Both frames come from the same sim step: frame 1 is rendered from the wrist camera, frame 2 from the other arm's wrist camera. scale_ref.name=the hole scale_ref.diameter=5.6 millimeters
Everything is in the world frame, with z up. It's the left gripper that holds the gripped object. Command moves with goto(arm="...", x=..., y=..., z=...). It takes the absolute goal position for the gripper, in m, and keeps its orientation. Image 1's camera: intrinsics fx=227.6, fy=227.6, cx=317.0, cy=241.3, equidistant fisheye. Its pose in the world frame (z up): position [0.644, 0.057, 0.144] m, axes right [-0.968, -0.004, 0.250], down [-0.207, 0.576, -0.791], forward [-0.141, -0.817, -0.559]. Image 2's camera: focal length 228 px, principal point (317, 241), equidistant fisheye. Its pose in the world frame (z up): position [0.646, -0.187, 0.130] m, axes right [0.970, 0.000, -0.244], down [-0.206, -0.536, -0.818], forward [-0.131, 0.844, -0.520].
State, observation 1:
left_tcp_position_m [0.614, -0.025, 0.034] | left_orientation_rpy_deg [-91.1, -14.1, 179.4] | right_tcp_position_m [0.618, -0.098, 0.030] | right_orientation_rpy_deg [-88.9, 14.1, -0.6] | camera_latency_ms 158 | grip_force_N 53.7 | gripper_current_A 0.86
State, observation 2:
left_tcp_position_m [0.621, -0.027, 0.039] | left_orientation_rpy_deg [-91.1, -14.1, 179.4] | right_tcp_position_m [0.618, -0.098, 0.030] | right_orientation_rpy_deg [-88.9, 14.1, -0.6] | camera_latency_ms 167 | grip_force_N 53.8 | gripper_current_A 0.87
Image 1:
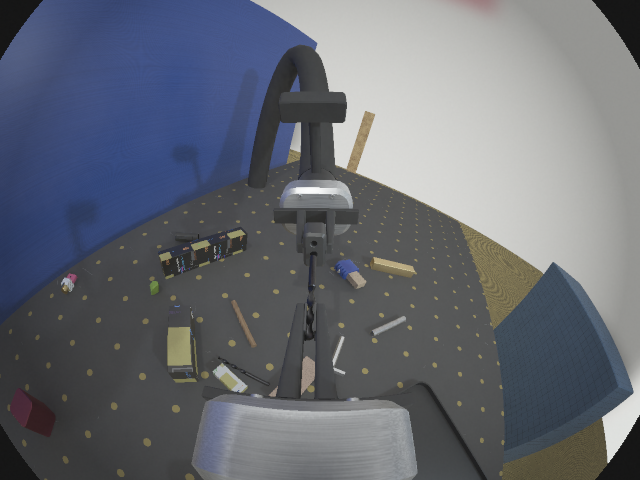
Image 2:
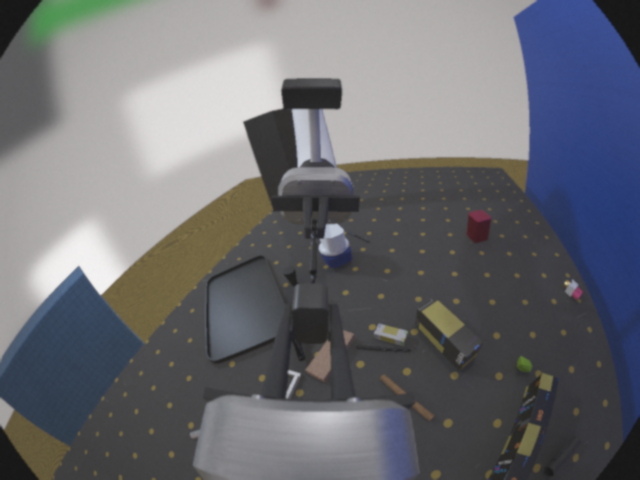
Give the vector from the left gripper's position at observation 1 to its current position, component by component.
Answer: [0.007, -0.002, 0.005]
